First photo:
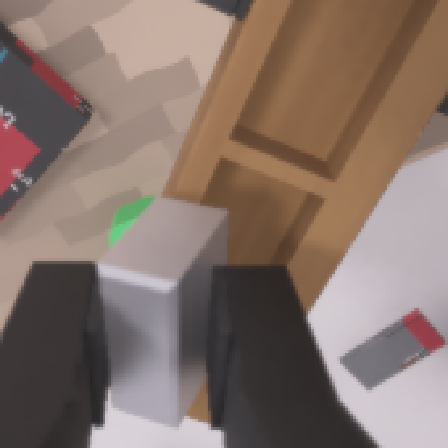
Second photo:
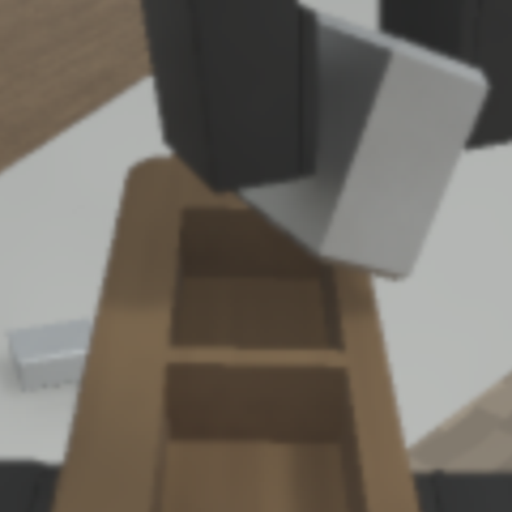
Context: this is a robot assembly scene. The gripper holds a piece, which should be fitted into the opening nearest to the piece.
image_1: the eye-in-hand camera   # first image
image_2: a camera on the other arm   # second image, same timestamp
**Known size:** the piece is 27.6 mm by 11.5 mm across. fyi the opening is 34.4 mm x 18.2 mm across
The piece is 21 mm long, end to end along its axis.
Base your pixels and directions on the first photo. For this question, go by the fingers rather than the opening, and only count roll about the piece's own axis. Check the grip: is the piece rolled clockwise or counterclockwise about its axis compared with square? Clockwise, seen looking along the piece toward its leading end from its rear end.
Counterclockwise
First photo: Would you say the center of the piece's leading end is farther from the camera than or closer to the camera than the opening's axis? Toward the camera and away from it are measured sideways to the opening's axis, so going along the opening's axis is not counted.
Closer
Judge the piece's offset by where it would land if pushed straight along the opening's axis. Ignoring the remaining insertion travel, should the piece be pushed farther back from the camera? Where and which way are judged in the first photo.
Yes.
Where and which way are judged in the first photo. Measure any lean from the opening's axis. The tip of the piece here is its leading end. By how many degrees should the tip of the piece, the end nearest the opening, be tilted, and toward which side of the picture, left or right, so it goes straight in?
21.2° to the left
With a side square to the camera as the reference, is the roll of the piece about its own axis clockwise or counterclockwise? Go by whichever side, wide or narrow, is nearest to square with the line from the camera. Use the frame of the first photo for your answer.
Counterclockwise
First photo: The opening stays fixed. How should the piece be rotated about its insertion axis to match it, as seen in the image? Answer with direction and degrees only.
clockwise 20.8 degrees
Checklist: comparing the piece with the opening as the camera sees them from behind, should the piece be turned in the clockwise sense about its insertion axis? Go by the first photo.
Yes
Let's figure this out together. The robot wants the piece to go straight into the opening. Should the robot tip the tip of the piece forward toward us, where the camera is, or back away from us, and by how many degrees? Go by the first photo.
Back away from us, 4.7 degrees.
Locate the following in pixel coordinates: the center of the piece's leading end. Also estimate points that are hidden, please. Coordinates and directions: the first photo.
[193, 274]
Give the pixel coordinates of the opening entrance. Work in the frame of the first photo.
[228, 266]
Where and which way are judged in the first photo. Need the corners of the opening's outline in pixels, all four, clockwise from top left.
[220, 156], [325, 198], [235, 357], [143, 325]
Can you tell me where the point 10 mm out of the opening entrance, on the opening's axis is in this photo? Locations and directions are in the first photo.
[230, 297]
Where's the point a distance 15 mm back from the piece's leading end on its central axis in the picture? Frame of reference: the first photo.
[156, 329]
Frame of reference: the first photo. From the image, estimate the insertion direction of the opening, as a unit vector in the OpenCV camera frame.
[0.04, -0.55, 0.83]
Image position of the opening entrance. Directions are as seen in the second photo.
[255, 271]
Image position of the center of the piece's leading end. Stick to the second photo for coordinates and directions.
[306, 232]
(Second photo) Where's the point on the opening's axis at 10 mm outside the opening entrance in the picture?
[258, 185]
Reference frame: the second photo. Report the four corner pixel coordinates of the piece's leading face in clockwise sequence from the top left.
[228, 190], [294, 208], [394, 280], [319, 262]
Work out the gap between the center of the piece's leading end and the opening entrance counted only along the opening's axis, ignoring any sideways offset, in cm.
0.40
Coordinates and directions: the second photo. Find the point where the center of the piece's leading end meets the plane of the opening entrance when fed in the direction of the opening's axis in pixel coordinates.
[303, 265]
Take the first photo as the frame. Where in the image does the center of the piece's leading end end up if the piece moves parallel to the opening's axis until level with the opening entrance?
[194, 262]
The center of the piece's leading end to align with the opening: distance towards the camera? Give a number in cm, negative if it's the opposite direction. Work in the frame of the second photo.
0.19
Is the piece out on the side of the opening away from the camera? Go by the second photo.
Yes
